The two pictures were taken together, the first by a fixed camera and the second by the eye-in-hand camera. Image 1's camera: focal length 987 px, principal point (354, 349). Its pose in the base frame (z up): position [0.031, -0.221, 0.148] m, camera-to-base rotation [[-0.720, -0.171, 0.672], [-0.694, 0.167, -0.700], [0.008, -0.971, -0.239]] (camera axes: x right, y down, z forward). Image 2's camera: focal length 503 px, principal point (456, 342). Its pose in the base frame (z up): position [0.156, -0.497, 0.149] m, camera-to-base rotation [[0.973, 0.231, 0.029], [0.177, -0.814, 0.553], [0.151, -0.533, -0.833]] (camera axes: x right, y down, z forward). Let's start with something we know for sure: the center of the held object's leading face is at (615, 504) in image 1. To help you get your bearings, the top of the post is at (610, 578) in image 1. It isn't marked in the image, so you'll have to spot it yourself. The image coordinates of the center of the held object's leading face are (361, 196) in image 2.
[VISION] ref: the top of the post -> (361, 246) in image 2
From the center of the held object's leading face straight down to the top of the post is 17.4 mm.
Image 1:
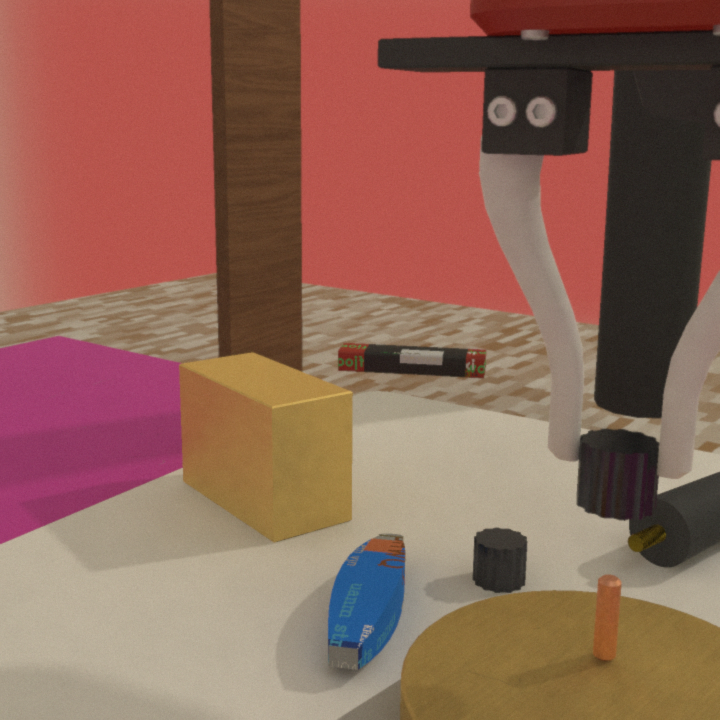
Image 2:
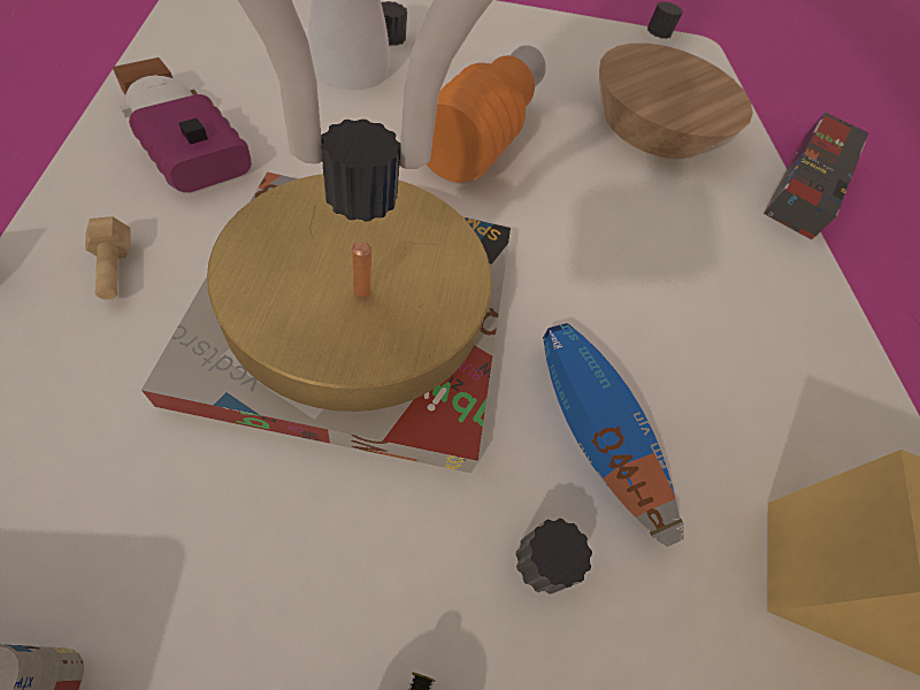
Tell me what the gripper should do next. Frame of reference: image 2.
It's lined up and straight, so push it straight on.
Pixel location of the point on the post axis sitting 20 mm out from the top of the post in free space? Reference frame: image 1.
(616, 493)
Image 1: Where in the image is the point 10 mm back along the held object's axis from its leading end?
(618, 461)
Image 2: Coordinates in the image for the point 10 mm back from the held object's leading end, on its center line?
(361, 161)
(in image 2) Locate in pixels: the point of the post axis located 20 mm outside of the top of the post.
(361, 187)
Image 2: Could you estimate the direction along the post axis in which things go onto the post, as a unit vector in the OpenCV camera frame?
[-0.15, 0.53, 0.83]
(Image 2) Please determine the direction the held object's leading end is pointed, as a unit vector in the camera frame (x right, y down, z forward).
[-0.15, 0.53, 0.83]
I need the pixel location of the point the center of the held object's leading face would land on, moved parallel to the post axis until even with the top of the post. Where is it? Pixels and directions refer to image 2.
(361, 246)
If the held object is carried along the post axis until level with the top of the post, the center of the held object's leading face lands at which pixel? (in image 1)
(609, 578)
